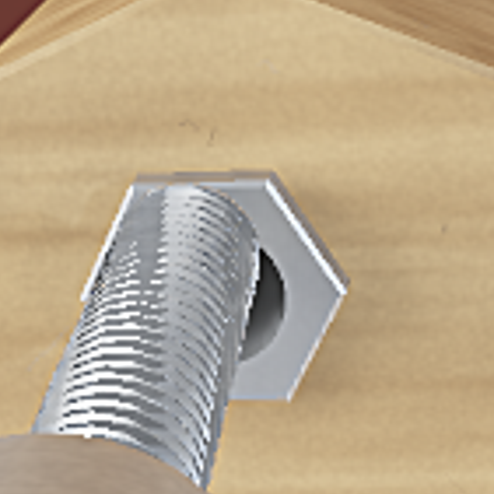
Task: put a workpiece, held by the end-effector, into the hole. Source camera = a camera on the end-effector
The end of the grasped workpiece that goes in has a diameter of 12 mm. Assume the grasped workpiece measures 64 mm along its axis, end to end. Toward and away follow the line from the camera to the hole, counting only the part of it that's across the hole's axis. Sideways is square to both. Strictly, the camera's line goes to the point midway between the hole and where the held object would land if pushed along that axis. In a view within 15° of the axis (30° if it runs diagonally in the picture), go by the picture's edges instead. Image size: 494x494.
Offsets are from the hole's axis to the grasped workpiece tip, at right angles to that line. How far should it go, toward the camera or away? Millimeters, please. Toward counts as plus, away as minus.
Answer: -6.0 mm

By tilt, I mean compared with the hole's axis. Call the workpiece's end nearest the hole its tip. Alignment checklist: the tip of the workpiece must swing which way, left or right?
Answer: right

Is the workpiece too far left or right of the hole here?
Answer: left
